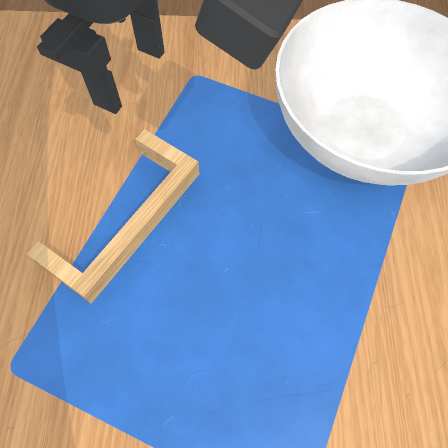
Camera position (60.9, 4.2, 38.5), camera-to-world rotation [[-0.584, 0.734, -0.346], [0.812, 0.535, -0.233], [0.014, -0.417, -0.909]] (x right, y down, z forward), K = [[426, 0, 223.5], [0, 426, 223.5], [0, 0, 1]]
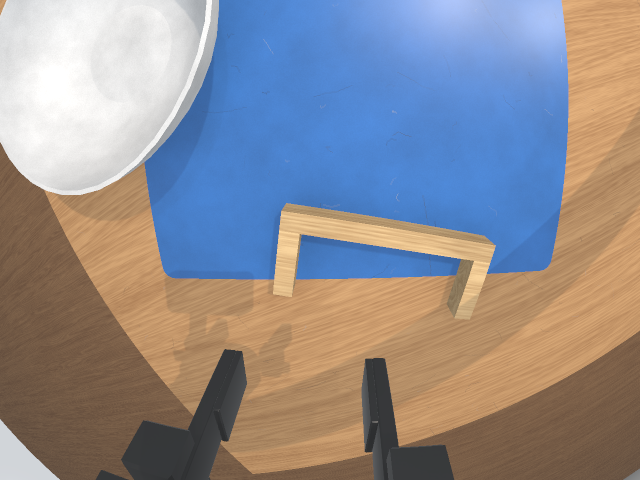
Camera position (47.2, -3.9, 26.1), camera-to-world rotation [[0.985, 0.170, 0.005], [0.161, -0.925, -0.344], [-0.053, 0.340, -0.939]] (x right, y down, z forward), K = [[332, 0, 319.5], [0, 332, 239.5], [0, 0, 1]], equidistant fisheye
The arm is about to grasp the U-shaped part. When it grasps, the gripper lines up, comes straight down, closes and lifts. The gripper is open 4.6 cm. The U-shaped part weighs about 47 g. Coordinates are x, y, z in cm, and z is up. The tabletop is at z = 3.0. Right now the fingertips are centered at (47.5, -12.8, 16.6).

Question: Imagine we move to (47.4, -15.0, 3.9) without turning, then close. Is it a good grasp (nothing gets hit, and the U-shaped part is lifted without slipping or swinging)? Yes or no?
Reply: No

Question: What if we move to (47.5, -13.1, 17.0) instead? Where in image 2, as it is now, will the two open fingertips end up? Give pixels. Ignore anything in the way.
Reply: (242, 379) and (361, 387)

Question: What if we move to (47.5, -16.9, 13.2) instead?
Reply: (257, 380) and (342, 385)
